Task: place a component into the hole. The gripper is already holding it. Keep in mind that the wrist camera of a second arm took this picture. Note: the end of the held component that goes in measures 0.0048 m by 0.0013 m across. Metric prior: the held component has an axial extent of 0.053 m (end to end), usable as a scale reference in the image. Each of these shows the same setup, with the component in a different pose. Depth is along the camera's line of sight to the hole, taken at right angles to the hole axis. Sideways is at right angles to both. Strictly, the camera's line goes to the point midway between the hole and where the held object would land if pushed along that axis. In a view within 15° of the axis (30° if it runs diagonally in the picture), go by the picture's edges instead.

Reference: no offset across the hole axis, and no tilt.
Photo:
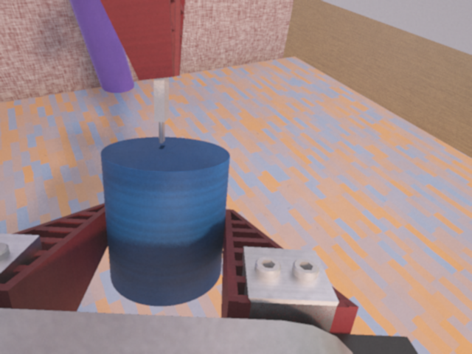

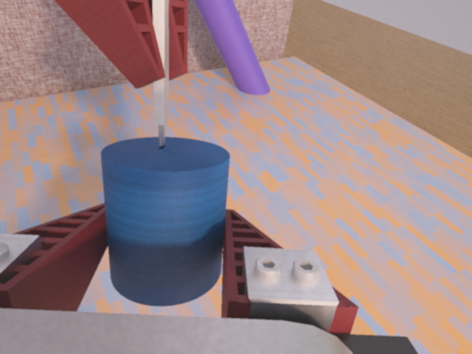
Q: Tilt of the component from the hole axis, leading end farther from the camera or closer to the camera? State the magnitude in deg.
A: 0 degrees
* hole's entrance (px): (161, 147)

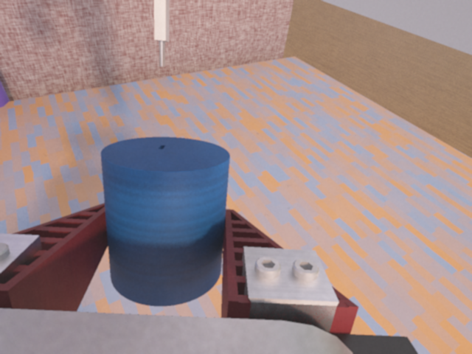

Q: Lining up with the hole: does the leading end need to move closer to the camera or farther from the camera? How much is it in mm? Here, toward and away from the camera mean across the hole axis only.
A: 1.2 mm closer

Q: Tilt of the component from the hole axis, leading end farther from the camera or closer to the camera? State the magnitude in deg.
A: 1 degree farther
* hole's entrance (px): (161, 147)

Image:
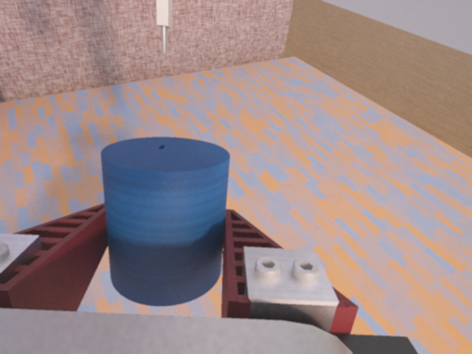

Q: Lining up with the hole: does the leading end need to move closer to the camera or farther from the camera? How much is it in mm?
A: 0.5 mm farther

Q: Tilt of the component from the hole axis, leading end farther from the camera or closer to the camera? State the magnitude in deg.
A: 0 degrees
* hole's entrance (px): (161, 147)

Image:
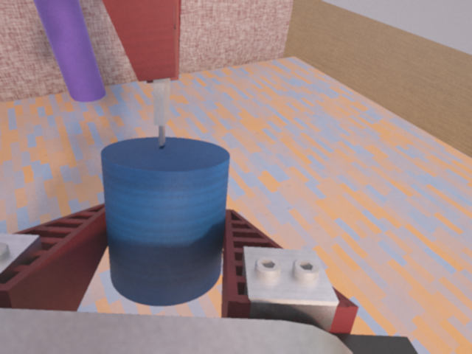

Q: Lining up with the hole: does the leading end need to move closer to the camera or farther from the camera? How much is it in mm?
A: 0.1 mm closer

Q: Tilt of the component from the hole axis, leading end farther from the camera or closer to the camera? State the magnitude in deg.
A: 5 degrees farther
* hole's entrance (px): (161, 147)

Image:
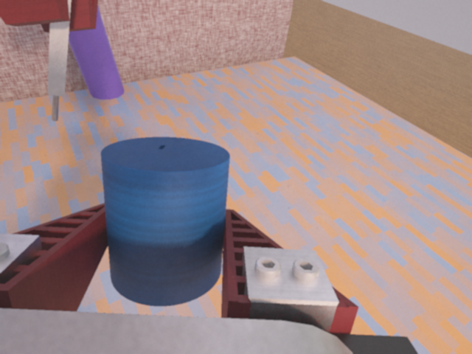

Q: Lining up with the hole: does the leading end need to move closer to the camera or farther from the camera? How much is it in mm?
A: 17.4 mm farther

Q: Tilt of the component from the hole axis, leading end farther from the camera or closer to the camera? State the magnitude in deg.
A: 19 degrees farther
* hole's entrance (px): (161, 147)

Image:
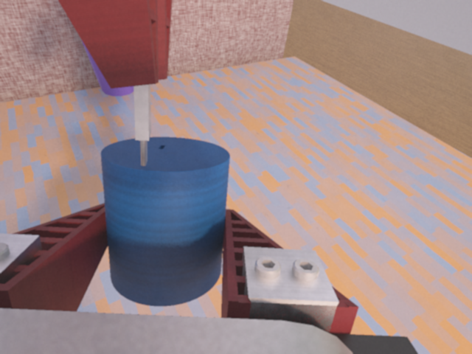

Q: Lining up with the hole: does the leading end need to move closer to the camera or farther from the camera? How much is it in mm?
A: 21.4 mm farther

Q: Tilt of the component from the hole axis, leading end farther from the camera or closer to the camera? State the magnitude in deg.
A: 2 degrees farther
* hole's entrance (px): (161, 147)

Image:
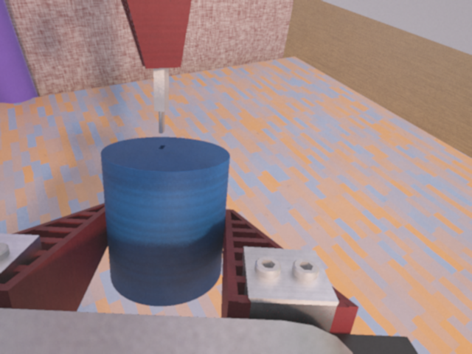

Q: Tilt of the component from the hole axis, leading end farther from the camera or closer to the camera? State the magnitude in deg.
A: 0 degrees
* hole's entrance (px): (161, 147)
